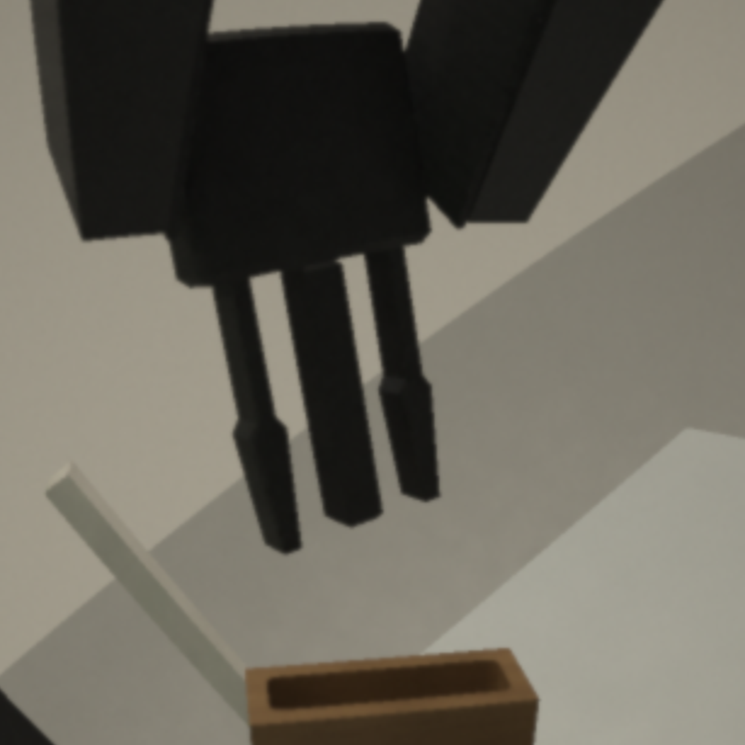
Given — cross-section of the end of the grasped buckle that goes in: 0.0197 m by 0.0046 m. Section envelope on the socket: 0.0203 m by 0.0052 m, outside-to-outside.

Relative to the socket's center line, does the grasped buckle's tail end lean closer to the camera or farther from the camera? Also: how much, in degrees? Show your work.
If it were straight, the grasped buckle would be seen about 68° from end-on
It's seen about 70° from end-on
Its tail end leans 70 - 68 = 2° farther from the camera, so its tip points closer to the camera
So: 2° farther
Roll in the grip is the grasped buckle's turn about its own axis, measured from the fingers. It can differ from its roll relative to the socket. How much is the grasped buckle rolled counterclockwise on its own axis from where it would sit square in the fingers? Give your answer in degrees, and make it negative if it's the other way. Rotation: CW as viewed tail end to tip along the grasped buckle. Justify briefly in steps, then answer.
Across its tip, its midline runs from (273, 549) to (428, 492)
Square in the fingers, that would run from (271, 547) to (431, 493)
So it's rolled about 4° counterclockwise
So: +4
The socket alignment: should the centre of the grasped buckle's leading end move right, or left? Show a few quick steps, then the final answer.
Tip at (354, 519), socket at (388, 684)
Gap along the axis ≈ 8.0 mm
Pushed straight in, it lands at (354, 593)
Its miss has a component of 34.0 px left
Scale that way ≈ 10.88 px/mm
Offset = 34.0 / 10.88 = 3.1 mm
So: Right
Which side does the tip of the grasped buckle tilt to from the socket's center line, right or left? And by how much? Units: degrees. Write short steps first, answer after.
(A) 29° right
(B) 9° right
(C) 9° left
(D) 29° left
Tip at (354, 519)
30 mm back along its center line: (300, 207)
If it were straight, that would be at (354, 202)
The difference has a component of 54.7 px left
At about 11.42 px/mm, that's 54.7 / 11.42 = 4.8 mm
Its tail end leans asin(4.8 / 30) = 9° that way, so its tip points right
So: B
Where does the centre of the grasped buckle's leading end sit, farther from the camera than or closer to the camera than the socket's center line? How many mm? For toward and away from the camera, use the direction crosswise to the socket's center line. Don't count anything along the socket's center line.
17.1 mm farther
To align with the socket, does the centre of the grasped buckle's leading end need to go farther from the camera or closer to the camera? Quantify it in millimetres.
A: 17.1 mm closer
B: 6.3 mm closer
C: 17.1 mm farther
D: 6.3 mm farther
A
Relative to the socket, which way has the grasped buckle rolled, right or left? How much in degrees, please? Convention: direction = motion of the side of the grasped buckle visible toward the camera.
23° right
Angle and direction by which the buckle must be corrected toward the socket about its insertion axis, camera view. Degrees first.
23° clockwise
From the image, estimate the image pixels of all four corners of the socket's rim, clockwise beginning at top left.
(265, 677), (496, 658), (513, 689), (269, 711)
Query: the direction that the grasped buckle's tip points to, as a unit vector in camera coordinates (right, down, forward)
[0.15, 0.89, 0.43]
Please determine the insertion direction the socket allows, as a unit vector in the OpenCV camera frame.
[-0.01, 0.89, 0.46]
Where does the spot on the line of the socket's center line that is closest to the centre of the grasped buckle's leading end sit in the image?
(389, 598)
